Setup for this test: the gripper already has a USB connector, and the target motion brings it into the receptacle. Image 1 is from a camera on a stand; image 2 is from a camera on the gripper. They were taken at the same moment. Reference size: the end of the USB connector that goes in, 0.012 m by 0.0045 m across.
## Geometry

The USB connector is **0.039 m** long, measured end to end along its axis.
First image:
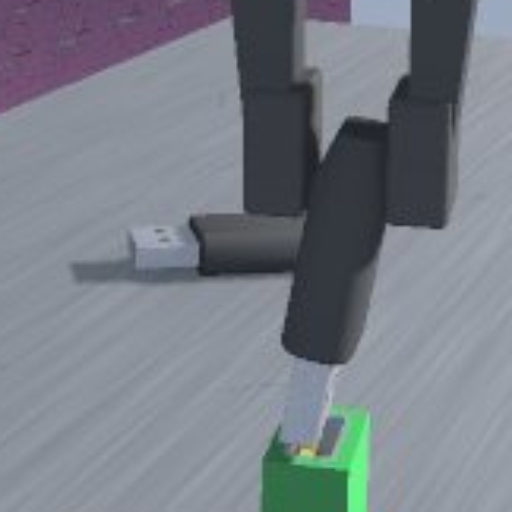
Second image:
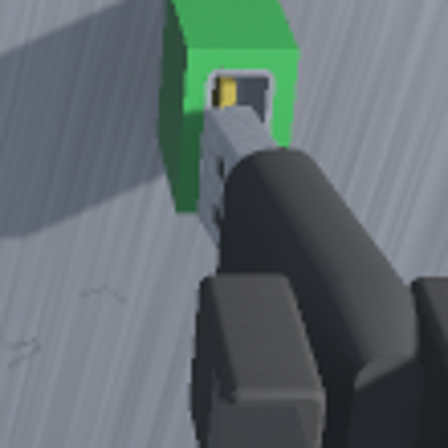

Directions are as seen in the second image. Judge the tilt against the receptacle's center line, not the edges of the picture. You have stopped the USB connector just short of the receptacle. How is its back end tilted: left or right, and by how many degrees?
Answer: Right, 9°
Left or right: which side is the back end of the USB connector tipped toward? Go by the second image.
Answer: Right
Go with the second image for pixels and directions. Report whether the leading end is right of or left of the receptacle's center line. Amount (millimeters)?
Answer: 2.0 mm left
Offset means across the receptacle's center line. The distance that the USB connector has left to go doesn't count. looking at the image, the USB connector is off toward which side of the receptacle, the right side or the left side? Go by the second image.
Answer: the left side
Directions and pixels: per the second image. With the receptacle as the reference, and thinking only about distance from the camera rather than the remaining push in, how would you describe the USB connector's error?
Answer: Further from the camera than the target
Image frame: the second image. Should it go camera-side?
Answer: Yes.
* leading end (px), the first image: [303, 427]
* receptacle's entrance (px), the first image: [317, 435]
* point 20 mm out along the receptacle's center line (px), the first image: [321, 284]
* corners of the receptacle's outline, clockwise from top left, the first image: [305, 413], [346, 417], [330, 458], [287, 454]
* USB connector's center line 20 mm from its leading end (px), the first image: [334, 279]
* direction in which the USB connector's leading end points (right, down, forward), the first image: [-0.17, 0.96, 0.23]
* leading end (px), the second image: [222, 160]
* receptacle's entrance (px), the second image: [236, 133]
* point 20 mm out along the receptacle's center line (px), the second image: [273, 245]
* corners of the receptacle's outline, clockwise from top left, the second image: [213, 74], [269, 74], [258, 190], [204, 190]
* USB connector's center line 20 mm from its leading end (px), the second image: [296, 274]
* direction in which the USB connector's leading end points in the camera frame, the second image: [-0.17, -0.39, 0.91]
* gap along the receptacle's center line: 1.8 mm
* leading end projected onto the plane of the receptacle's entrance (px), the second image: [220, 151]
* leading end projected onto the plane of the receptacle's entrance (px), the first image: [303, 440]
